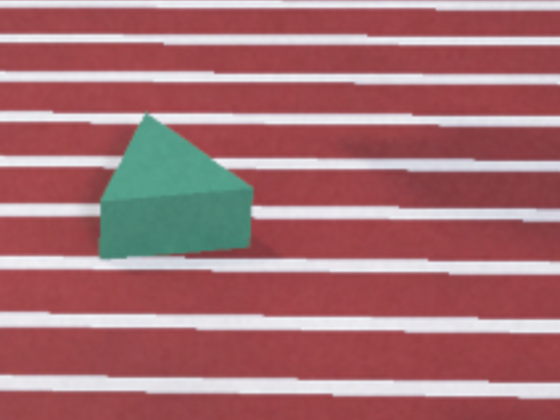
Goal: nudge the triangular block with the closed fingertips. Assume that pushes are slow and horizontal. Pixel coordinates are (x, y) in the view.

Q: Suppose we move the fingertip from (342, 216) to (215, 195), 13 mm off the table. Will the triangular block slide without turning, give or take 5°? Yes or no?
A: No
